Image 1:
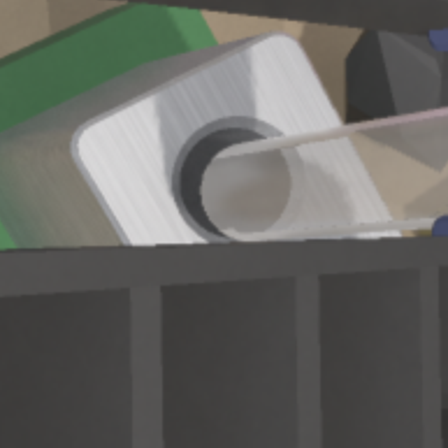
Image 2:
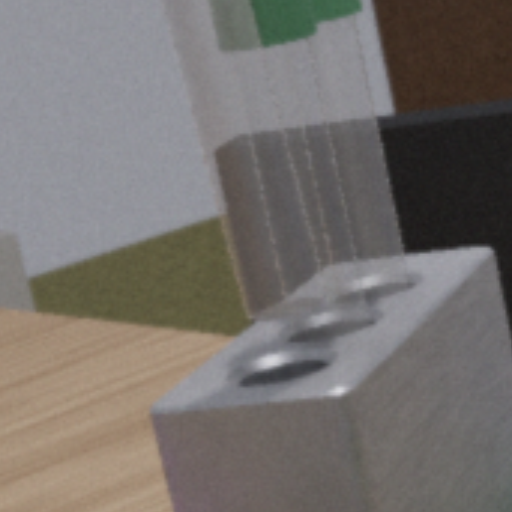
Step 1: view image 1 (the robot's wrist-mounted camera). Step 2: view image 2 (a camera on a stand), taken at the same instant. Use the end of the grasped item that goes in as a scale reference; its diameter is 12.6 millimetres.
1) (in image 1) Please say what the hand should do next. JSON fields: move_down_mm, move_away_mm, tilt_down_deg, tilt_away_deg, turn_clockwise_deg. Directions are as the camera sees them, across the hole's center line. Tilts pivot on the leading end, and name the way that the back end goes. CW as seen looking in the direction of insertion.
{"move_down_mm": -1.3, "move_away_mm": 2.8, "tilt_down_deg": 1, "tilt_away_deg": -2, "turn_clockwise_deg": 0}
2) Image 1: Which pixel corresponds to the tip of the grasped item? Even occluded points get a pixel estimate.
(247, 192)
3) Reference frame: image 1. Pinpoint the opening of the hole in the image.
(240, 182)
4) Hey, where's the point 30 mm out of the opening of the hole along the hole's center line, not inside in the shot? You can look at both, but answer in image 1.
(336, 174)
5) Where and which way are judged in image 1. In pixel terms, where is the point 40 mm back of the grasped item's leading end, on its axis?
(399, 173)
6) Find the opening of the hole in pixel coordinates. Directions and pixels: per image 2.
(282, 367)
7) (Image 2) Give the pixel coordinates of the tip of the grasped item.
(288, 309)
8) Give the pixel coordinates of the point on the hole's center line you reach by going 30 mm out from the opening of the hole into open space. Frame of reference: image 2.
(241, 183)
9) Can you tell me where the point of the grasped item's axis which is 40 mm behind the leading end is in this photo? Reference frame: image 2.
(221, 60)
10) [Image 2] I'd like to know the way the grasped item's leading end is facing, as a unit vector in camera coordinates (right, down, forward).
[0.20, 0.95, 0.24]
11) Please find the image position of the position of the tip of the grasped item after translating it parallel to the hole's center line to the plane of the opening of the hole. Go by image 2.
(300, 364)
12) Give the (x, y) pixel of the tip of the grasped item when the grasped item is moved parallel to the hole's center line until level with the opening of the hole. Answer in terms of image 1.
(220, 194)
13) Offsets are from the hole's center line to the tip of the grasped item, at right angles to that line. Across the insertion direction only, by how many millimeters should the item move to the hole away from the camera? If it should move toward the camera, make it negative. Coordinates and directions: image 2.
+1.2 mm
